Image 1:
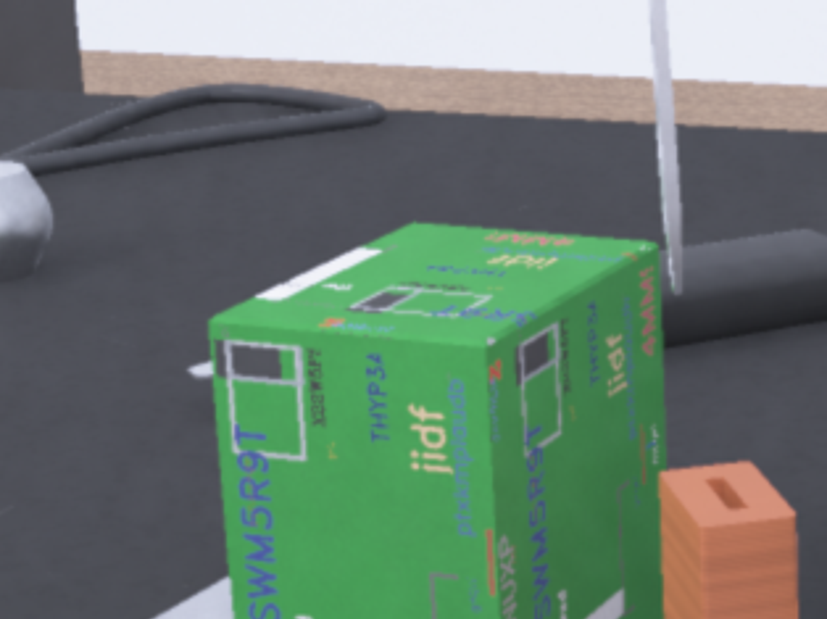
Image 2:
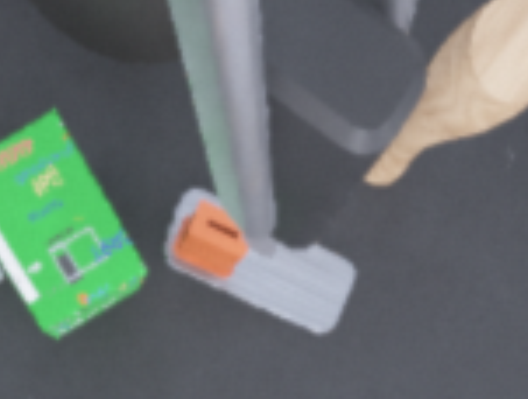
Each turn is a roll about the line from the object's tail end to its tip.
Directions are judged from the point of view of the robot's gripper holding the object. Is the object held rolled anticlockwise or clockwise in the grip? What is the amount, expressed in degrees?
17° anticlockwise
